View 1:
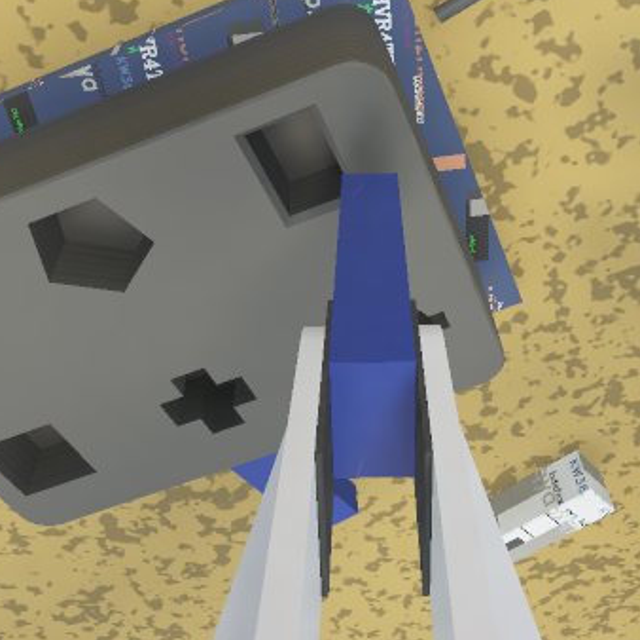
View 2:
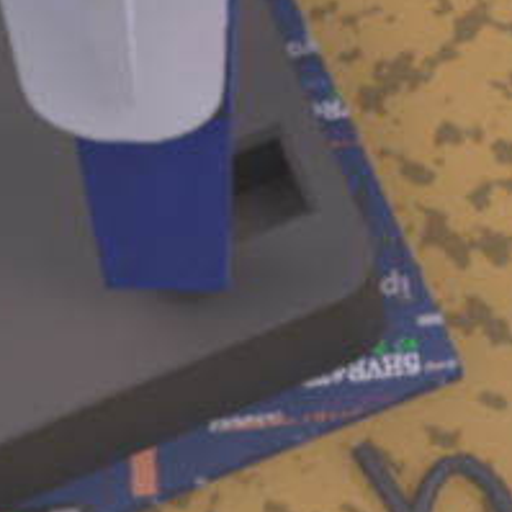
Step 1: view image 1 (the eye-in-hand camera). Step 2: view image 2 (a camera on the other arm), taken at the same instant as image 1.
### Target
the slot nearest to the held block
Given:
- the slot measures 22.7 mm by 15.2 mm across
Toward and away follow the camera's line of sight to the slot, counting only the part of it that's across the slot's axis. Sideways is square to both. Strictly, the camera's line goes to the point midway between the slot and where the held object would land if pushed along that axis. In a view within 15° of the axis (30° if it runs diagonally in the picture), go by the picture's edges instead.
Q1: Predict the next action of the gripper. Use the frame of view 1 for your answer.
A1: Swing the held block's tail end 4.0 degrees right and 11.0 degrees farther from the camera, pivoting on its leading end. Turn it 21.0 degrees counterclockwise, as seen from its tail end. Move the held block 13.8 mm left and 7.9 mm closer to the camera. Then guide it straight in.
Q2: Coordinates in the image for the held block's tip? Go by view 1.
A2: x=370, y=215
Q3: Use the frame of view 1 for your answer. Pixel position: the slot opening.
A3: x=300, y=168
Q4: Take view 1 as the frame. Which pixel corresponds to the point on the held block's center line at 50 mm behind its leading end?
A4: x=372, y=358
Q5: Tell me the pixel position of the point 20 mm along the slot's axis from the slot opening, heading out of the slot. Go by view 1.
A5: x=301, y=225
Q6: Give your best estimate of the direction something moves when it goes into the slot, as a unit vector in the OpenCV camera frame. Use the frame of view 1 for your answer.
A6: [-0.09, -0.53, 0.84]
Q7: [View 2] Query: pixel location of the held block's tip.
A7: x=168, y=257
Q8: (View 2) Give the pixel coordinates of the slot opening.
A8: x=227, y=194
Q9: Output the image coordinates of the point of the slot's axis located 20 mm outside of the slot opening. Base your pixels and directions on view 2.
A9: x=202, y=135
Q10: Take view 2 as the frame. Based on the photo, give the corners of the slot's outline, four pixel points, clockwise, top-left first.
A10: x=150, y=183, x=276, y=131, x=308, y=205, x=177, y=259
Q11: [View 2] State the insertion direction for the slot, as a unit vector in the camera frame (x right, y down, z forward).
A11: [0.02, 0.23, 0.97]
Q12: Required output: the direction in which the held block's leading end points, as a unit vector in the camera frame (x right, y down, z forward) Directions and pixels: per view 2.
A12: [-0.17, 0.31, 0.94]
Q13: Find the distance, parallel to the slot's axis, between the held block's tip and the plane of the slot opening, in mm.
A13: 7.8 mm
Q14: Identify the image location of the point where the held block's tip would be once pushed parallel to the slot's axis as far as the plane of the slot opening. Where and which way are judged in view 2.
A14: x=180, y=276
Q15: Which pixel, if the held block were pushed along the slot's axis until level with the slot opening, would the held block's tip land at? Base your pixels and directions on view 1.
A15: x=367, y=194
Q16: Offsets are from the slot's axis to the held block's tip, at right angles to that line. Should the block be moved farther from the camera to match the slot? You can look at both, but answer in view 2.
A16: Yes
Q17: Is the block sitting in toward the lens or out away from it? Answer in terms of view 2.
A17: in
